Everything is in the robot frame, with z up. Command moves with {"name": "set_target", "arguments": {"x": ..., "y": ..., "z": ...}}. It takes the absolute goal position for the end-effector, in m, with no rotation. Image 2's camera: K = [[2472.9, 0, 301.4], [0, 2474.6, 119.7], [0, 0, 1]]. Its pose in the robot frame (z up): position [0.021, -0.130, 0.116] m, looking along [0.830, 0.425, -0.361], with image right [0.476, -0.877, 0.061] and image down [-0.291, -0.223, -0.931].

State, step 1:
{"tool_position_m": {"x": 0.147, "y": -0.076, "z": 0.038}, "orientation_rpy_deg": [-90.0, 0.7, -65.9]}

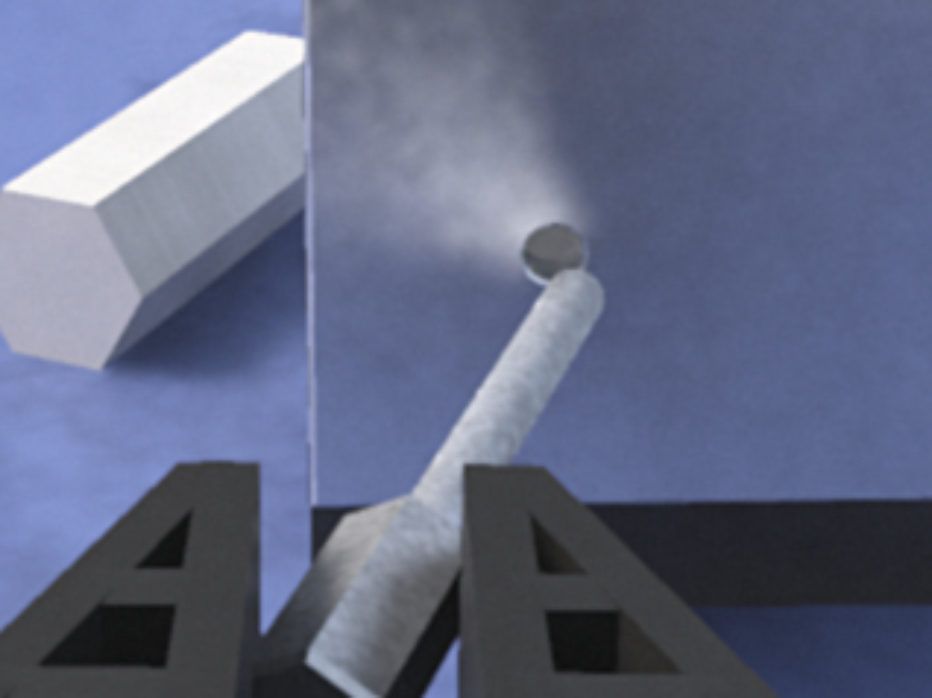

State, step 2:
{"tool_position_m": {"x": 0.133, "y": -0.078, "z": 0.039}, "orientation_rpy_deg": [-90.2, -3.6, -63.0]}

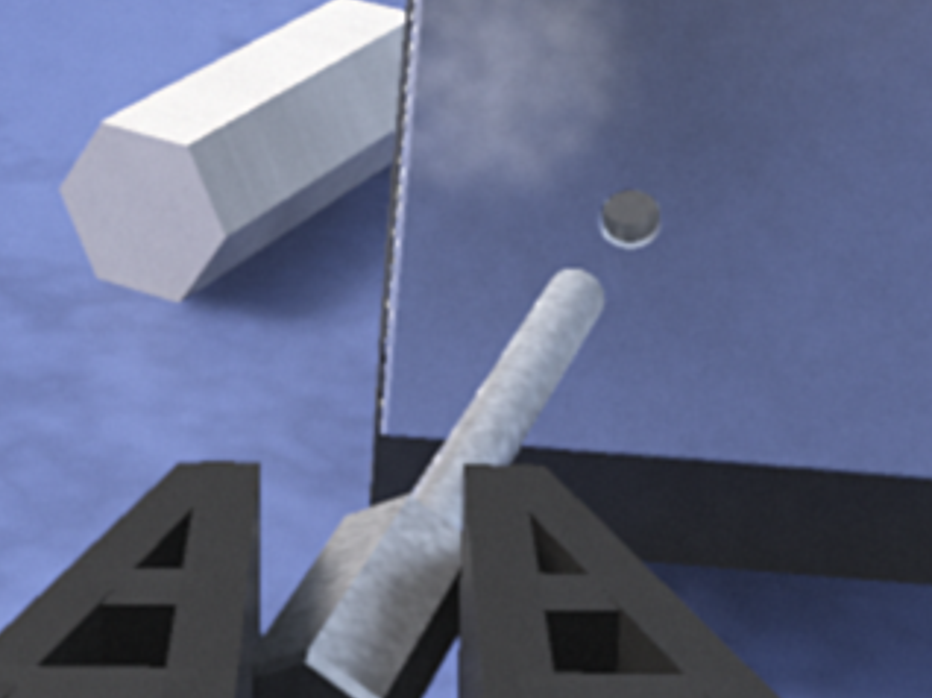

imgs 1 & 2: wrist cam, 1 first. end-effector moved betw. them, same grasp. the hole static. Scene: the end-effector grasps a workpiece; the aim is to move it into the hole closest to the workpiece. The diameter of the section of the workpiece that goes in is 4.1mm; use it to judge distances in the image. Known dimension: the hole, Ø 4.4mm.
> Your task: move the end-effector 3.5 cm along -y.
{"name": "set_target", "arguments": {"x": 0.133, "y": -0.113, "z": 0.039}}
